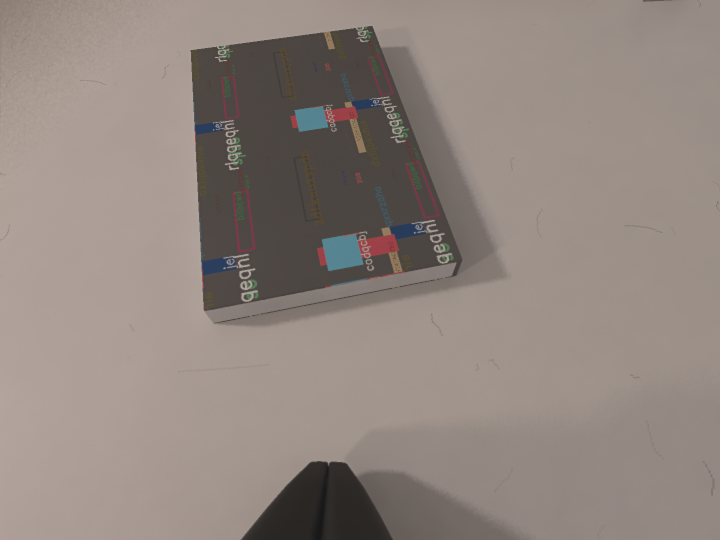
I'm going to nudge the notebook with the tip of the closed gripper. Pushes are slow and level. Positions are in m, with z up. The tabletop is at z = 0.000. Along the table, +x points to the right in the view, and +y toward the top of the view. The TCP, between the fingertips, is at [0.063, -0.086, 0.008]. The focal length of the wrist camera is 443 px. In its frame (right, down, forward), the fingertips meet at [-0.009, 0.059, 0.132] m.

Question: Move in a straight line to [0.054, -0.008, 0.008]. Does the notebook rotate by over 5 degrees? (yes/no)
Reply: no

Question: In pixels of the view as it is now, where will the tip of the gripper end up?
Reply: [312, 246]

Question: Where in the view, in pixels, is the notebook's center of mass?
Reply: [306, 149]

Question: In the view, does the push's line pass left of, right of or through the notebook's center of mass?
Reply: Through it

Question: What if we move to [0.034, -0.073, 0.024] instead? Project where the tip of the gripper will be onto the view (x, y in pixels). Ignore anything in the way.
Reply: [223, 415]

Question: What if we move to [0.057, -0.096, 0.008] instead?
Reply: [306, 505]
